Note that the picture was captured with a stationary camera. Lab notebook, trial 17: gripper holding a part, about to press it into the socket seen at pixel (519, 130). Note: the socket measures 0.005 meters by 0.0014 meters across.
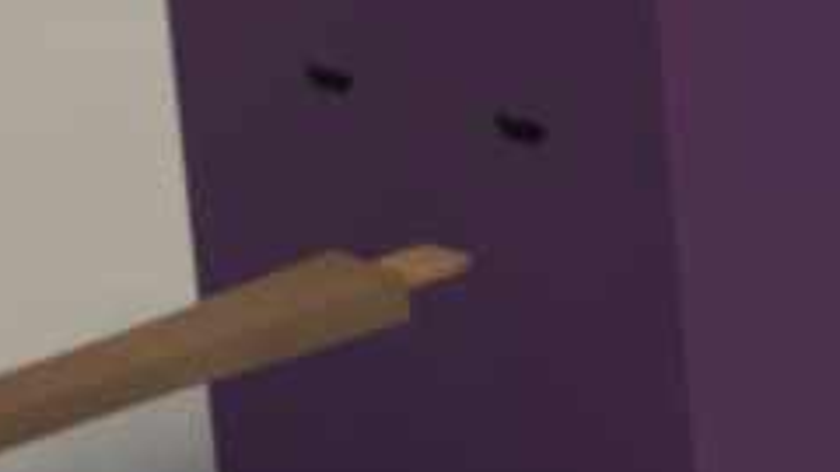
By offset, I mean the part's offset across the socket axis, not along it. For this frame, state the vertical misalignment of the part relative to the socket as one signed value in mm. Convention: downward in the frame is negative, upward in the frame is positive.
-5.9 mm
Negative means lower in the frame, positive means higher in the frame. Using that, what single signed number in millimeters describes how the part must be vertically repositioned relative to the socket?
+5.9 mm
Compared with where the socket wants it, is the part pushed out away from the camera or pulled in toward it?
Pulled in
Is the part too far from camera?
No
